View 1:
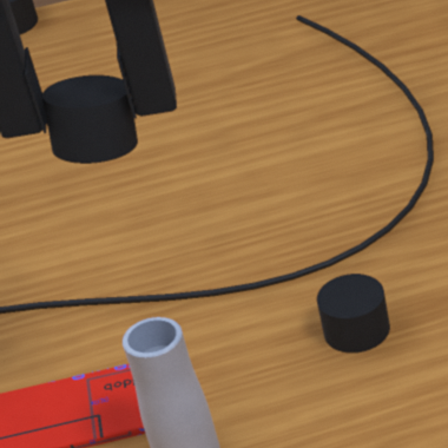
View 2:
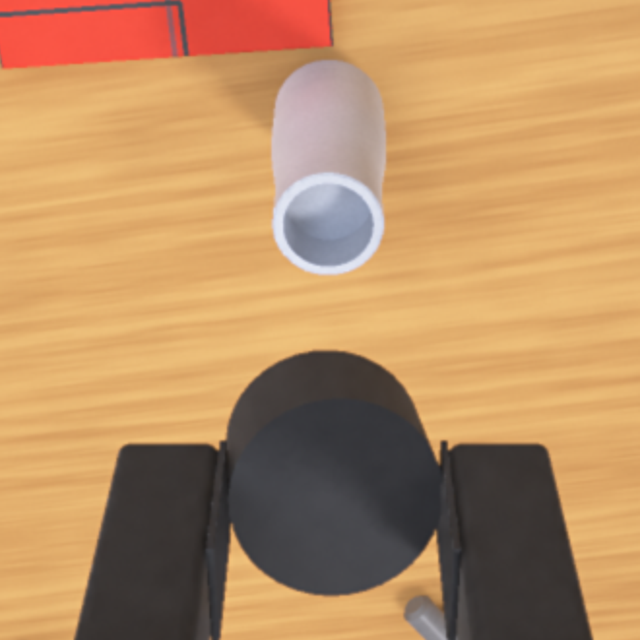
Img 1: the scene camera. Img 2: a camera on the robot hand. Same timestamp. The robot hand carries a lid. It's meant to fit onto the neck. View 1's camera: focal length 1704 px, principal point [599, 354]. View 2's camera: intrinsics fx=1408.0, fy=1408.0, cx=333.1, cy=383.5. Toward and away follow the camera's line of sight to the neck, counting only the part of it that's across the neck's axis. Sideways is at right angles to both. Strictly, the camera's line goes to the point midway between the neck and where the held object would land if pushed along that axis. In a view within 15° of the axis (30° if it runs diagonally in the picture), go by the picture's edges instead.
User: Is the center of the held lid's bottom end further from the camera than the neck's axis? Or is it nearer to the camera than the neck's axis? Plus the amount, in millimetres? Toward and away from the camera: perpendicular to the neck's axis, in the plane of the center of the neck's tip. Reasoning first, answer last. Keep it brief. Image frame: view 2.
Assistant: View 2: leading end at [323, 442], neck at [328, 225]
View 1: leading end at [95, 146], neck at [152, 336]
Let g be the gap along the axis, d the offset away from view 2's camera, and s the offset to the right in view 2
s ≈ -0.4 mm
In view 2 it looks 31.4 mm out along the axis: 0.41 g + 0.91 d = 31.4
In view 1 it looks 67.9 mm out along the axis: 0.76 g - 0.64 d - 0.1 s = 67.9
Solving: g = 85.8 mm, d = -4.1 mm
Final answer: 4.1 mm nearer

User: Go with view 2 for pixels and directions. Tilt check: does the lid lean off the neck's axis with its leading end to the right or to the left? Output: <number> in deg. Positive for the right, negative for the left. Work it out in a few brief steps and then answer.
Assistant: Leading end at [323, 442]
20 mm back along its center line: [336, 498]
If it were straight, that would be at [322, 524]
The difference has a component of 13.2 px to the right
At about 7.51 px/mm, that's 13.2 / 7.51 = 1.8 mm
Its rear end leans asin(1.8 / 20) = 5° that way, so its leading end points to the left
Final answer: -5

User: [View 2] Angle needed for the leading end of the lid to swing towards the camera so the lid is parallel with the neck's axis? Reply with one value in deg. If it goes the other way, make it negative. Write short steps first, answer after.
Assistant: Leading end at [323, 442]
20 mm back along its center line: [336, 498]
If it were straight, that would be at [322, 524]
The difference has a component of 23.3 px nearer to the camera
At about 6.11 px/mm, that's 23.3 / 6.11 = 3.8 mm
Its rear end leans asin(3.8 / 20) = 11° that way, so its leading end points further from the camera
Final answer: +11
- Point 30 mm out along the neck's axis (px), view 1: [133, 275]
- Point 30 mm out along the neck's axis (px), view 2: [327, 294]
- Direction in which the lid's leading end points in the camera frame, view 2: [-0.09, -0.34, 0.94]
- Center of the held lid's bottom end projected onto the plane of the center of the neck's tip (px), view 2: [326, 206]
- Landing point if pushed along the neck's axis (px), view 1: [150, 329]

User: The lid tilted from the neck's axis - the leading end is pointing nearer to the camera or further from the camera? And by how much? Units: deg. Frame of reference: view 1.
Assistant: 10° nearer
